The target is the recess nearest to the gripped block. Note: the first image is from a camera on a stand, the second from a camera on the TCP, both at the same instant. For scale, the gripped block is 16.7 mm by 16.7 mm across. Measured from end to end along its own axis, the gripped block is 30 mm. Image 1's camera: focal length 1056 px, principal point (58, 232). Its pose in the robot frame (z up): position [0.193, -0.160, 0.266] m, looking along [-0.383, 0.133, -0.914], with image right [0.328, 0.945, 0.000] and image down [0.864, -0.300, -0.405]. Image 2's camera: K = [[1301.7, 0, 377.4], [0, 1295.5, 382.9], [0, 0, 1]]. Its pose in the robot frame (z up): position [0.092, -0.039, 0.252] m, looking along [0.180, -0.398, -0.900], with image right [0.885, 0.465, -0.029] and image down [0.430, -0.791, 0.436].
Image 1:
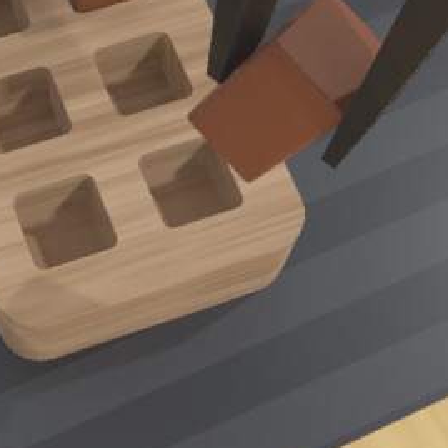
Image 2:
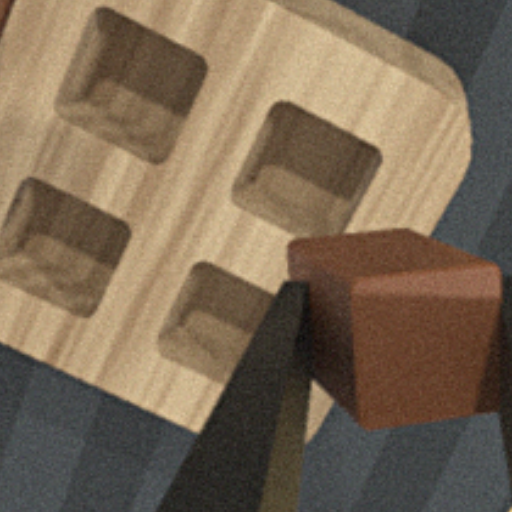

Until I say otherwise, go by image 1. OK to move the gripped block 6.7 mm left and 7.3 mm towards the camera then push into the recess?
Not yet. That move goes the wrong way. Tilt the gripped block's rear end 21.6° left, pivoting on its leading end. Turn it 29.4° clockwise, as seen from its rear end. Shift the gripped block 6.7 mm left and 7.3 mm away from the camera. Then slide it straight in.
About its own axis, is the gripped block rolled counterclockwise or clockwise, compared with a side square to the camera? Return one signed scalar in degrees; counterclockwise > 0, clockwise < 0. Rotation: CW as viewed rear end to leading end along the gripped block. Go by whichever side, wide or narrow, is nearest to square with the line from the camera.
7.2
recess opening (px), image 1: (190, 180)
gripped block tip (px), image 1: (241, 125)
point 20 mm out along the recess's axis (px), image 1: (201, 136)
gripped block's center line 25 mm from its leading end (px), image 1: (321, 63)
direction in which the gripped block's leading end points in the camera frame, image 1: [-0.36, 0.30, 0.88]
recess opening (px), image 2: (305, 176)
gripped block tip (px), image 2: (353, 297)
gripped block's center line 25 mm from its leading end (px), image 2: (417, 338)
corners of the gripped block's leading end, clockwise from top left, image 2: (284, 239), (413, 226), (419, 353), (294, 369)
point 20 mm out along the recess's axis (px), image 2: (294, 218)
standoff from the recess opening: 40.2 mm
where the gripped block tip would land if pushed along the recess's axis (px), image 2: (365, 200)
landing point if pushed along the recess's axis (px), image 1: (212, 218)
